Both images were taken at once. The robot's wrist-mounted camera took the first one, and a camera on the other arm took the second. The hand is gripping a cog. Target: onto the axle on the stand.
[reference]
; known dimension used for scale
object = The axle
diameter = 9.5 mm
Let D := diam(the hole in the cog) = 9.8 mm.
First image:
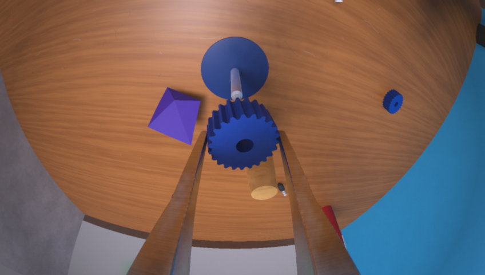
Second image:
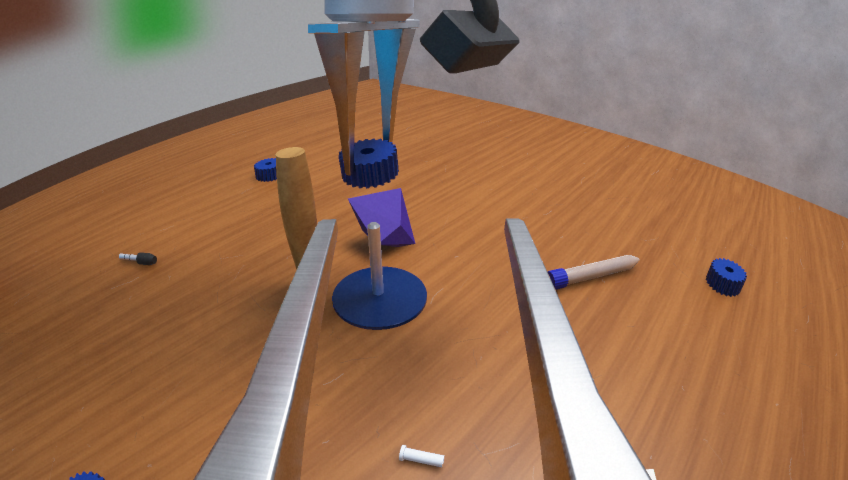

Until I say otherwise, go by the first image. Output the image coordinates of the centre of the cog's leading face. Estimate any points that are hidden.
(239, 126)
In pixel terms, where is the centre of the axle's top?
(236, 96)
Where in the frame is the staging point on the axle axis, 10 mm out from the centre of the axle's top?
(237, 102)
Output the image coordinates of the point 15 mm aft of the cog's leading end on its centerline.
(243, 142)
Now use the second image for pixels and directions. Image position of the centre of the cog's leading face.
(370, 173)
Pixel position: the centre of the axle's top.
(373, 223)
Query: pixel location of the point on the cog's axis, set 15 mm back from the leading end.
(367, 155)
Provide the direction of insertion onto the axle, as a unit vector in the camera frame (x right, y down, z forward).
[0.00, 0.85, 0.53]
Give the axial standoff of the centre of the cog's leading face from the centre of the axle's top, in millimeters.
41.1 mm
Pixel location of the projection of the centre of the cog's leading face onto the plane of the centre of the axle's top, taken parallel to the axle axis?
(373, 223)
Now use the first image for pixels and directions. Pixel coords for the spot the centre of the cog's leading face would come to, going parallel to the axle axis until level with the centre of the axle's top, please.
(237, 96)
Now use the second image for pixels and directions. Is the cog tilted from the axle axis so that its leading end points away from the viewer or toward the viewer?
Away
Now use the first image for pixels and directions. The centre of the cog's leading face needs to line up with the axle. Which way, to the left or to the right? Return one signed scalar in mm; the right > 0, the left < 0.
-0.1
